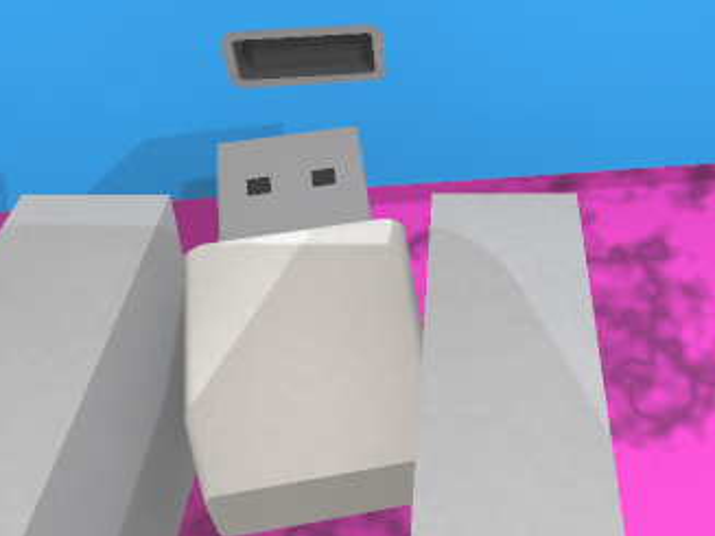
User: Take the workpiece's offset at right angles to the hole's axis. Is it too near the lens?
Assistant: No
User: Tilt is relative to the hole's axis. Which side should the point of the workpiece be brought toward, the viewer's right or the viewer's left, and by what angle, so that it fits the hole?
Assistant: The viewer's right, 5°
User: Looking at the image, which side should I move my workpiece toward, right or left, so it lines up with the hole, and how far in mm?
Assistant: Right, 1.0 mm
